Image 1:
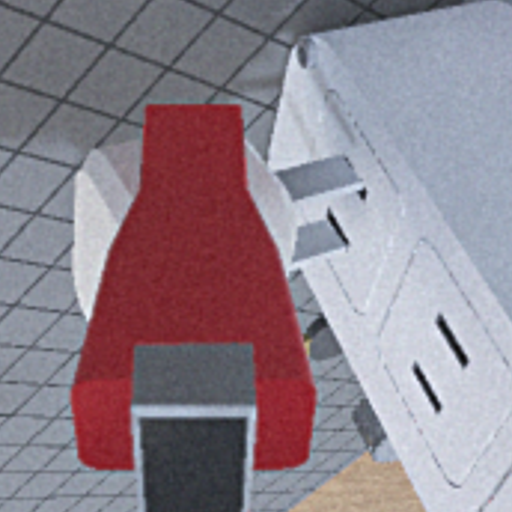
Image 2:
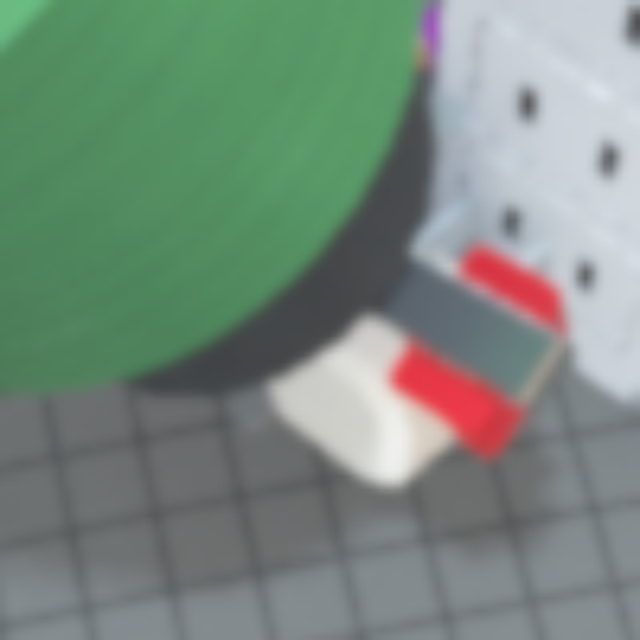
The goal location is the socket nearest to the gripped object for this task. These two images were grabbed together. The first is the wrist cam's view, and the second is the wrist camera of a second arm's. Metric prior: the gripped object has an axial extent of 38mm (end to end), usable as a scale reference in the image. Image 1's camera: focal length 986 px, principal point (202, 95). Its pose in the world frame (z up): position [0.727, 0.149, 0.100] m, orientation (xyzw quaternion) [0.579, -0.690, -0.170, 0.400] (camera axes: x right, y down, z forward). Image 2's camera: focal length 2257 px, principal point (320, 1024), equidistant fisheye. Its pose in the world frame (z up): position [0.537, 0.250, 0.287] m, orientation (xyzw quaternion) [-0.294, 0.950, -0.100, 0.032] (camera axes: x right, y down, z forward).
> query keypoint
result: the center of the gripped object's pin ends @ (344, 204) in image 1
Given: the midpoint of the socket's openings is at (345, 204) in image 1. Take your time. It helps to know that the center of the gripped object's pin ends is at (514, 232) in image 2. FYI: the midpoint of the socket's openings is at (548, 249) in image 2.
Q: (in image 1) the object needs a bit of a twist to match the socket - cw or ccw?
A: cw
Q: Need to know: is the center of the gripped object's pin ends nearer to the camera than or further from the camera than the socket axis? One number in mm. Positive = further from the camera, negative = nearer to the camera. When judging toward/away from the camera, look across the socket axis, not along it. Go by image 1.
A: -5
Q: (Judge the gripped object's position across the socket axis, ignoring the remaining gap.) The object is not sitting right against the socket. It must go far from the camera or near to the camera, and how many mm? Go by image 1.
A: Far from the camera, by 5 mm.
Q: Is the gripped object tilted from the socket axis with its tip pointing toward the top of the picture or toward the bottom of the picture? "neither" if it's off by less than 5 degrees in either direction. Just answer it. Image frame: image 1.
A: neither
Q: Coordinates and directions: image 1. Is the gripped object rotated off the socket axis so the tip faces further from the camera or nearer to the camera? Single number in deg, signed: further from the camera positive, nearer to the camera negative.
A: 6
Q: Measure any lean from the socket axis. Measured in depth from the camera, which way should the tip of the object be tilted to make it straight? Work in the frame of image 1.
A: Toward the camera
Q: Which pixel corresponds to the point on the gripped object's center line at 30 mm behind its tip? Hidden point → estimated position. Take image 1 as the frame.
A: (159, 257)
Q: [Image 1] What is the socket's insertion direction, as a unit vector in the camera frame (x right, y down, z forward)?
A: [0.93, -0.20, 0.31]
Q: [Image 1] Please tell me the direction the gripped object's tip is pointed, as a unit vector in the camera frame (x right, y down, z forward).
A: [0.89, -0.19, 0.42]
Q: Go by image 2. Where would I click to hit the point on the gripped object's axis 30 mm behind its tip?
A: (355, 357)
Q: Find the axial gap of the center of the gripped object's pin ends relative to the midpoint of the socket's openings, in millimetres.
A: 2 mm
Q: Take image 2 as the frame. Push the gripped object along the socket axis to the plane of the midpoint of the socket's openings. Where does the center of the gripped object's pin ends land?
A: (525, 221)
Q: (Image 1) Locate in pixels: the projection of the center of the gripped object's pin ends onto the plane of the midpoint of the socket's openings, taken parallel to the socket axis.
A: (358, 200)
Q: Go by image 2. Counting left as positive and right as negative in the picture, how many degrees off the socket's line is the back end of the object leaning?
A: 6°
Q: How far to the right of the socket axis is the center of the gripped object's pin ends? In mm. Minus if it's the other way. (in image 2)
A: -5
